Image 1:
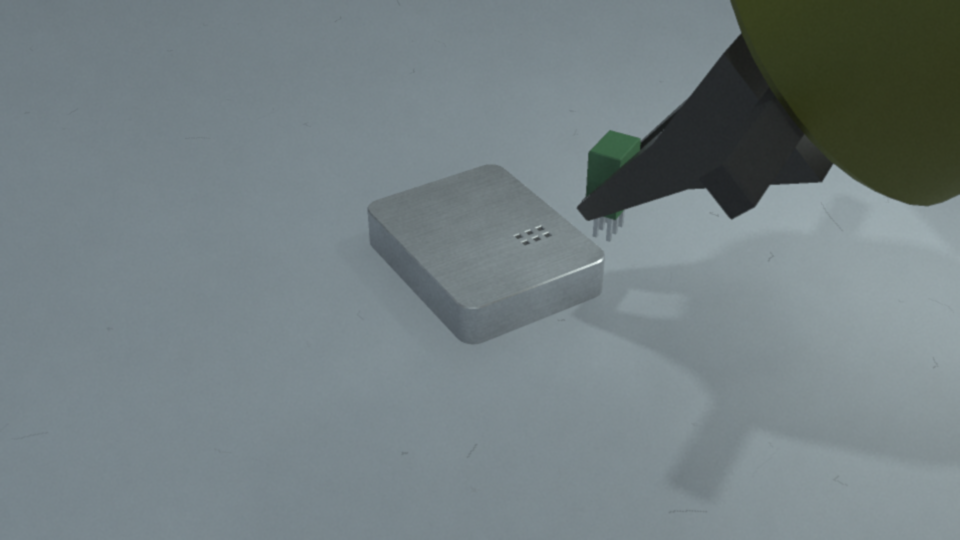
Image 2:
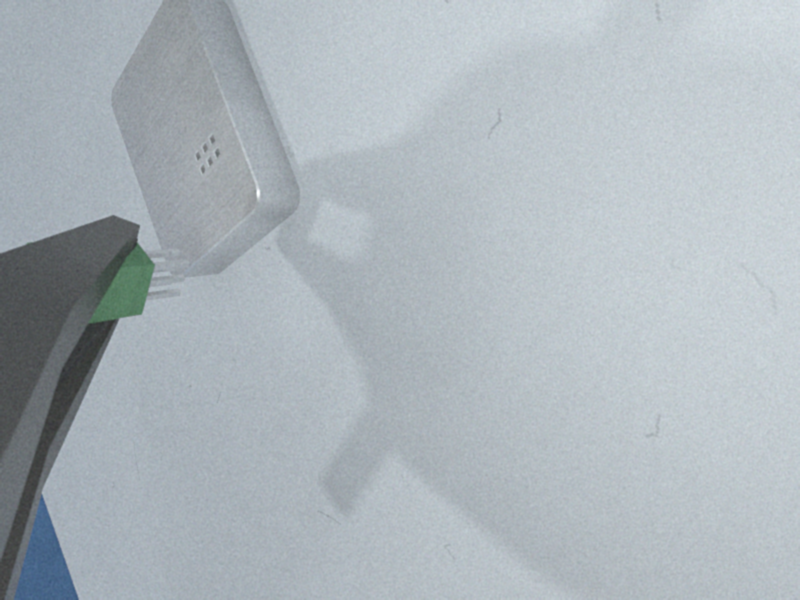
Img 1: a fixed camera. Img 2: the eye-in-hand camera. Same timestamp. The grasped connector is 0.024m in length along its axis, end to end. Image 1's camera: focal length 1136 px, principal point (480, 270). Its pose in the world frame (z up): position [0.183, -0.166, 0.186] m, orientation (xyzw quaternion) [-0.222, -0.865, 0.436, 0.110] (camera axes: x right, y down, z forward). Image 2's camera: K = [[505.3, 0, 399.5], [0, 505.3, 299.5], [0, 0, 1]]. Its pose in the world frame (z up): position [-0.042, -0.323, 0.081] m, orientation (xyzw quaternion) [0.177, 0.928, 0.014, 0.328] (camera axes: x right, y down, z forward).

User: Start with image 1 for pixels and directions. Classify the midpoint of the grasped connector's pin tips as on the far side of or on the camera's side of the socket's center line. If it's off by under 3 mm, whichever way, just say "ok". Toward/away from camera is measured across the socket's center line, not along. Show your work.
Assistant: Image 1: tip at (608, 230), socket at (533, 235)
Image 2: tip at (178, 272), socket at (206, 154)
Let g be the gap along the axis, d the offset away from image 1's camera, and s the offset to the right in image 1
s ≈ 19.0 mm
In image 1 it looks 1.6 mm out along the axis: 0.82 g + 0.57 d - 0.02 s = 1.6
In image 2 it looks 22.5 mm across the axis (down is positive): -1.0 d + 0.04 s = 22.5
Solving: g = 17.5 mm, d = -21.7 mm
Final answer: camera's side

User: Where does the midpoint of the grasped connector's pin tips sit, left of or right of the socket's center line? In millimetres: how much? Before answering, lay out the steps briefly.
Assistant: Tip at (608, 230), socket at (533, 235)
Gap along the axis ≈ 17.5 mm
Pushed straight in, it lands at (603, 288)
Its miss has a component of 73.2 px right
Scale that way ≈ 3.86 px/mm
Offset = 73.2 / 3.86 = 19.0 mm
Final answer: right, 19.0 mm

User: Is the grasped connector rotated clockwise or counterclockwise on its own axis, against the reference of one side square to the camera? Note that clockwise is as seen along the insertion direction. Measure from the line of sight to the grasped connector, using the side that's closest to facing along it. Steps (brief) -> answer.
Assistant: Across its tip, its midline runs from (599, 228) to (616, 233)
Square to the camera, that would run from (598, 230) to (617, 231)
So it's rolled about 22° clockwise
Final answer: clockwise

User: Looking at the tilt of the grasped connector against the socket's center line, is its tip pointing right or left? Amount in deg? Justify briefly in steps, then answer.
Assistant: Tip at (608, 230)
20 mm back along its center line: (613, 159)
If it were straight, that would be at (613, 159)
The difference has a component of 0.0 px left
At about 4.33 px/mm, that's 0.0 / 4.33 = 0.0 mm
Its back end leans asin(0.0 / 20) = 0° that way
Final answer: 0 degrees

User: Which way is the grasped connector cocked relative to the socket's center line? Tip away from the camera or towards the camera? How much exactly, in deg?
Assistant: 0 degrees

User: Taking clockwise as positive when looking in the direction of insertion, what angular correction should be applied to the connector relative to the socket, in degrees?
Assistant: 29°

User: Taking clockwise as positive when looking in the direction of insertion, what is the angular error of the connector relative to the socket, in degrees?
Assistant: -29°
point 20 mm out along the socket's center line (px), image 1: (535, 171)
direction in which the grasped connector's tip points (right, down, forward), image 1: [0.00, 0.80, 0.60]
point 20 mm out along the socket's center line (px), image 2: (115, 145)
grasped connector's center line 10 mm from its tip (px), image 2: (125, 278)
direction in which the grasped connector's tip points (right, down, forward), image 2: [0.60, -0.14, 0.78]
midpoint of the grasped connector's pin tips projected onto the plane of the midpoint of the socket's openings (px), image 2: (254, 264)
